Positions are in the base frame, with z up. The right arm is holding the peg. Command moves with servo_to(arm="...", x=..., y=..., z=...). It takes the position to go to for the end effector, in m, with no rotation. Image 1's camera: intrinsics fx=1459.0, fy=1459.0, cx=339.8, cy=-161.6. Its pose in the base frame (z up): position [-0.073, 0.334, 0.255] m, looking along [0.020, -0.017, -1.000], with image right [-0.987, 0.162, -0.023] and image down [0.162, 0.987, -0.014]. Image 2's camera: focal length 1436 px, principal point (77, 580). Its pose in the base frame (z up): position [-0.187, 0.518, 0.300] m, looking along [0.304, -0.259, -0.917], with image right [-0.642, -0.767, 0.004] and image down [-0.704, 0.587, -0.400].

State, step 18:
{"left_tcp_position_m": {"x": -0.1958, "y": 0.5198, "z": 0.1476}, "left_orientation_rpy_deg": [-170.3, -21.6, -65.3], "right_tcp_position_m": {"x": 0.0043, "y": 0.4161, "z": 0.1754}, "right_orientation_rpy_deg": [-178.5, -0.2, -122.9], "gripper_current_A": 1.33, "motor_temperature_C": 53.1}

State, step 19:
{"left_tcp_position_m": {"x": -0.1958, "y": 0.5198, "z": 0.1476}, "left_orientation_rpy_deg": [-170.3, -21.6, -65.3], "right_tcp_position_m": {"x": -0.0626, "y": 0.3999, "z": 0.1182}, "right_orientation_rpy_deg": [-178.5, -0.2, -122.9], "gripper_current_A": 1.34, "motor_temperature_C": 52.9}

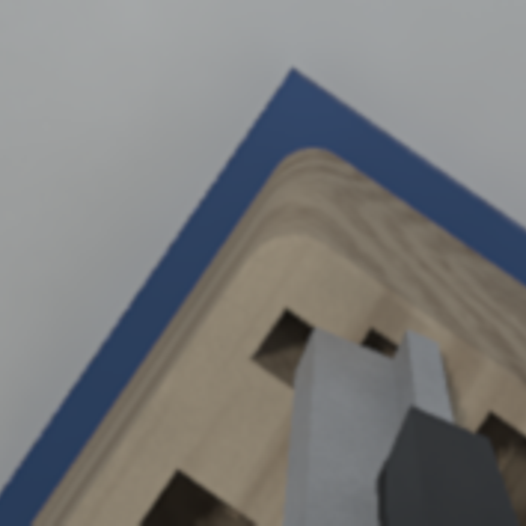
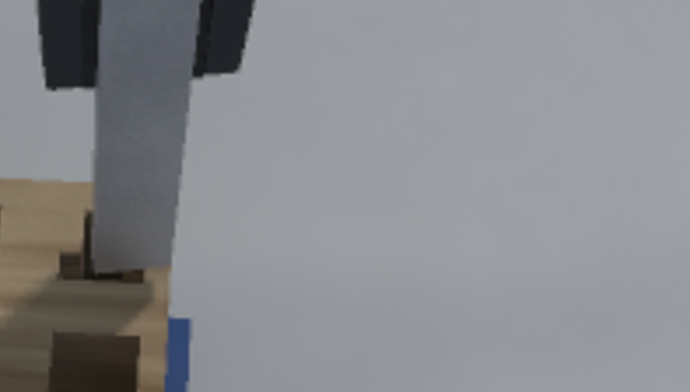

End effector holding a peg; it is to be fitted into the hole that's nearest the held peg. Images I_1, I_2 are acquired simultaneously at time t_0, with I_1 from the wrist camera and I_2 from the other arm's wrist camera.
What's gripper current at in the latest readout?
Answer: 1.34 A

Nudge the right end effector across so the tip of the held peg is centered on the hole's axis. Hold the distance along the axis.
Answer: servo_to(arm="right", x=-0.0572, y=0.4012, z=0.1182)

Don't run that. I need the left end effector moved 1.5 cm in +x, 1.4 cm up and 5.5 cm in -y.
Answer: servo_to(arm="left", x=-0.1808, y=0.4648, z=0.1616)
